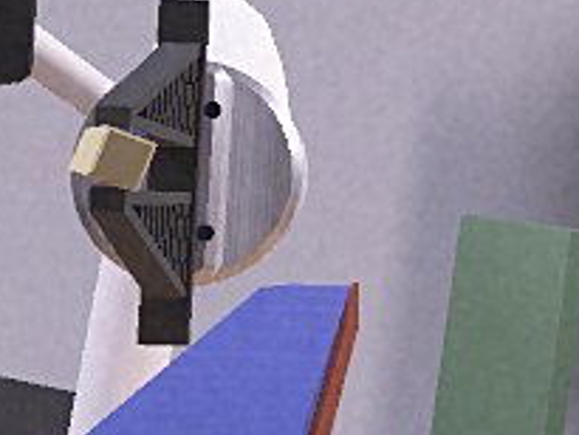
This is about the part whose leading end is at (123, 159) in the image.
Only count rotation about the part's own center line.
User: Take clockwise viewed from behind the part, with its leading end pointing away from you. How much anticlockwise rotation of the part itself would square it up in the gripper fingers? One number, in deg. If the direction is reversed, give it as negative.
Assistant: -18
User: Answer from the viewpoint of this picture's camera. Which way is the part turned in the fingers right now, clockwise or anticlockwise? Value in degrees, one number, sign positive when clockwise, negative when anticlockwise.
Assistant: 18
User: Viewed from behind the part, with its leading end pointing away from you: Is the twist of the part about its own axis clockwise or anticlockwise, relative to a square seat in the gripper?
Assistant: Anticlockwise
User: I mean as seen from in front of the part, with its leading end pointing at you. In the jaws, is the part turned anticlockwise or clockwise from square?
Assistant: Clockwise
